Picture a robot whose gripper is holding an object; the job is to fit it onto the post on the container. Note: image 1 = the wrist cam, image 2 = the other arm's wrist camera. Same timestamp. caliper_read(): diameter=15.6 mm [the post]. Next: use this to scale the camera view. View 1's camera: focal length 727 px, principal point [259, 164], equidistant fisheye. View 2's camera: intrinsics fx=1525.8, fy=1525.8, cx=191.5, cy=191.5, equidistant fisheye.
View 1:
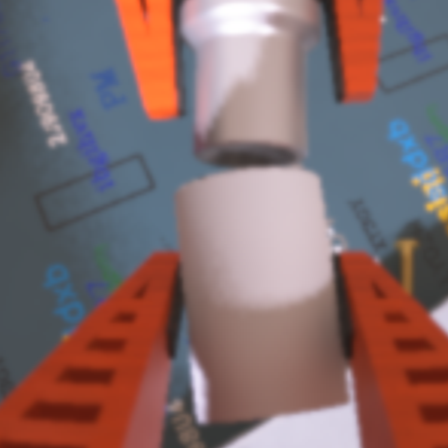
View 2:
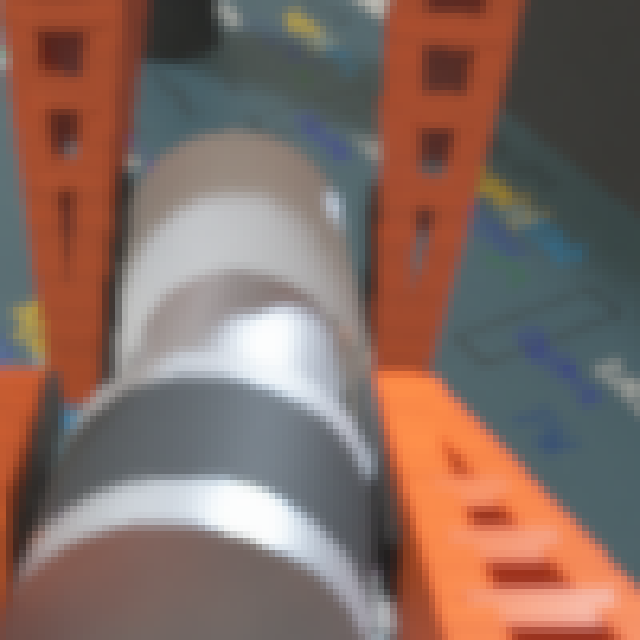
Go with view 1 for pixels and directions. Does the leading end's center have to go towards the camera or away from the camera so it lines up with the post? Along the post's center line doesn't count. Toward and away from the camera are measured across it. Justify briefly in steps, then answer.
View 1: leading end at [246, 188], post at [250, 157]
View 2: leading end at [247, 409], post at [239, 361]
Let g be the gap along the axis, d the offset away from view 1's camera, and s the offset to the right in view 1
s ≈ -0.5 mm
In view 1 it looks 4.5 mm out along the axis: 0.97 g + 0.24 d = 4.5
In view 2 it looks -3.7 mm out along the axis: 0.47 g - 0.87 d - 0.13 s = -3.7
Solving: g = 3.1 mm, d = 6.0 mm
So: towards
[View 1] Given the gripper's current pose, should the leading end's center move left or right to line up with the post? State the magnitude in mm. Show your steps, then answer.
Leading end at [246, 188], post at [250, 157]
Gap along the axis ≈ 3.2 mm
Pushed straight on, it lands at [246, 167]
Its miss has a component of 3.6 px left
Scale that way ≈ 7.11 px/mm
Offset = 3.6 / 7.11 = 0.5 mm
So: 0.5 mm right
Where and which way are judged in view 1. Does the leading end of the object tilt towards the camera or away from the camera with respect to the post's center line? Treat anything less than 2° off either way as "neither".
away
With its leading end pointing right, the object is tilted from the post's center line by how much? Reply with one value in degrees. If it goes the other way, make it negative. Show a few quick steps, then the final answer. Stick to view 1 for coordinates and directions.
Leading end at [246, 188]
30 mm back along its center line: [272, 398]
If it were straight, that would be at [246, 399]
The difference has a component of 26.4 px right
At about 7.26 px/mm, that's 26.4 / 7.26 = 3.6 mm
Its rear end leans asin(3.6 / 30) = 7° that way, so its leading end points left
So: -7
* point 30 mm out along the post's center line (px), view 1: [250, 379]
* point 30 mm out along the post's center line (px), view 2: [265, 212]
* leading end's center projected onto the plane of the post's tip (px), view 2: [244, 429]
